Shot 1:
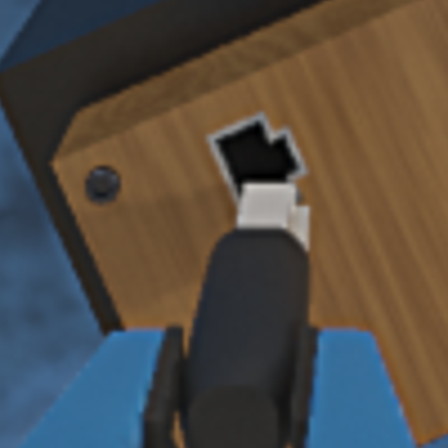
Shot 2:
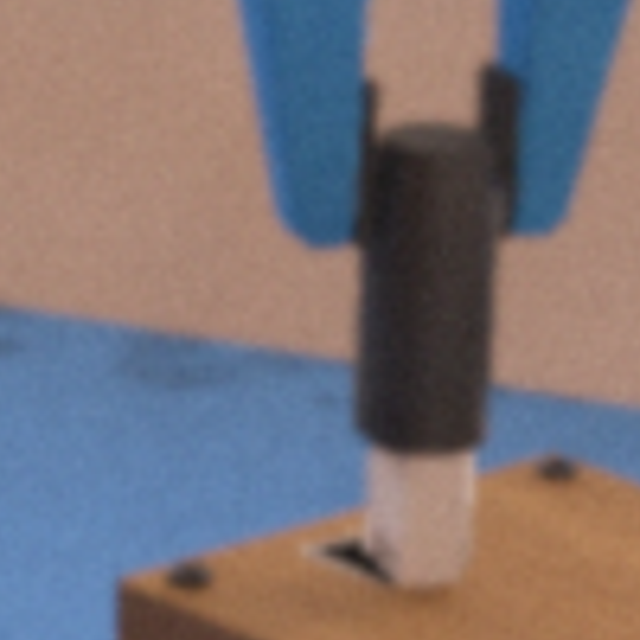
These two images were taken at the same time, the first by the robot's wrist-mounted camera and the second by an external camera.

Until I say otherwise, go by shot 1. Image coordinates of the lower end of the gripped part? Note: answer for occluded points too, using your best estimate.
(269, 224)
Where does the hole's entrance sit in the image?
(255, 169)
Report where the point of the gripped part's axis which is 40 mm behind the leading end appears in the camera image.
(239, 392)
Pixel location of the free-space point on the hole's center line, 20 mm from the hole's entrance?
(240, 238)
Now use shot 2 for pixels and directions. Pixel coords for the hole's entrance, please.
(370, 560)
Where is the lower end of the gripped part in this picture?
(411, 567)
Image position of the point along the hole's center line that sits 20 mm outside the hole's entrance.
(379, 385)
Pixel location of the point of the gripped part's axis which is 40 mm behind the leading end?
(431, 210)
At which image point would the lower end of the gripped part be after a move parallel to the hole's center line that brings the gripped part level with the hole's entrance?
(411, 581)
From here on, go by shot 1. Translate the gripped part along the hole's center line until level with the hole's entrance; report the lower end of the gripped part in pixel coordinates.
(270, 219)
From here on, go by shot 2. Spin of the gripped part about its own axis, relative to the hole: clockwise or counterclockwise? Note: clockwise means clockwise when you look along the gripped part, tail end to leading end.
clockwise
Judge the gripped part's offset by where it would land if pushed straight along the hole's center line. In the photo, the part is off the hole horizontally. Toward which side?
The right side
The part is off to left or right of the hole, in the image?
Right
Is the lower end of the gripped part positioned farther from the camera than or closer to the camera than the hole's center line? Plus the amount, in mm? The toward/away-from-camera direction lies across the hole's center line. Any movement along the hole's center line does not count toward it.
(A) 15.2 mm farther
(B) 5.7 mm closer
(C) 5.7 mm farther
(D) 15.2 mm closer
B
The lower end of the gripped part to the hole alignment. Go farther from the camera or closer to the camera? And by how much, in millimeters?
farther, 5.7 mm
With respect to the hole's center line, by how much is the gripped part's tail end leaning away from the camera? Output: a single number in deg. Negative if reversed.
0
